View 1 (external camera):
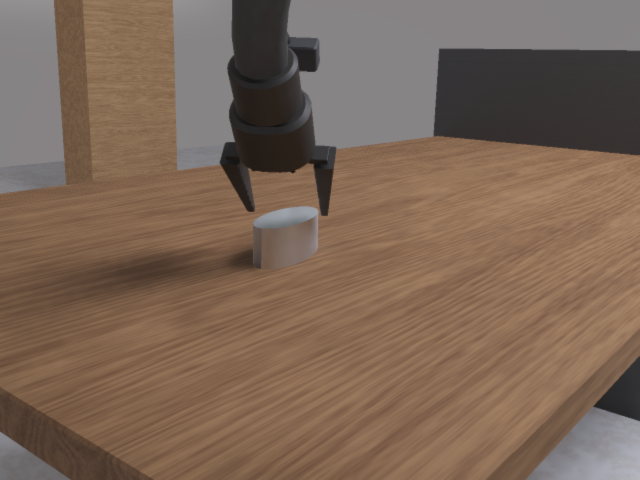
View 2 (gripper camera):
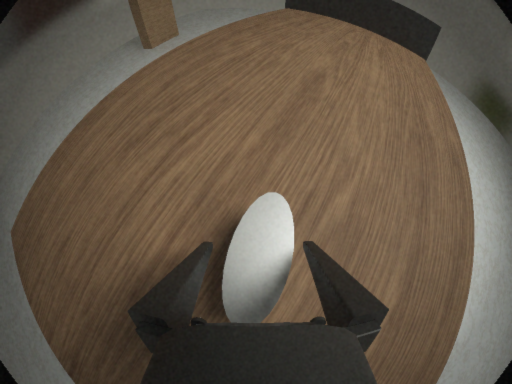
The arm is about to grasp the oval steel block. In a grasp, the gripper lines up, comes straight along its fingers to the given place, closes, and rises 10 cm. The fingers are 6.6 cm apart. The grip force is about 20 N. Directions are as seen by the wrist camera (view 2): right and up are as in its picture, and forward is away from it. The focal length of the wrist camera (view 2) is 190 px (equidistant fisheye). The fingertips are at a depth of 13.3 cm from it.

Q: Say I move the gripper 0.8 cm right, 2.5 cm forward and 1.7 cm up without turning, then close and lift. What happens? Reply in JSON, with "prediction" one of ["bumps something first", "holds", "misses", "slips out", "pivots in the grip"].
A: {"prediction": "slips out"}

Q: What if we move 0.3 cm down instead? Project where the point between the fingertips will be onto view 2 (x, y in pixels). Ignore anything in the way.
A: [257, 248]

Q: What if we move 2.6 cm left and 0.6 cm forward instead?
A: [223, 242]

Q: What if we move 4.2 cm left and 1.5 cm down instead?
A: [202, 262]

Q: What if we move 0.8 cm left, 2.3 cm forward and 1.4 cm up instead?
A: [248, 221]

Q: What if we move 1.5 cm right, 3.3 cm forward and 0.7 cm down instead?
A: [273, 243]

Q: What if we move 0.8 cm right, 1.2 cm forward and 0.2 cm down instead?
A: [268, 243]

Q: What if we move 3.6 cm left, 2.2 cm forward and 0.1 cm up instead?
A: [215, 235]
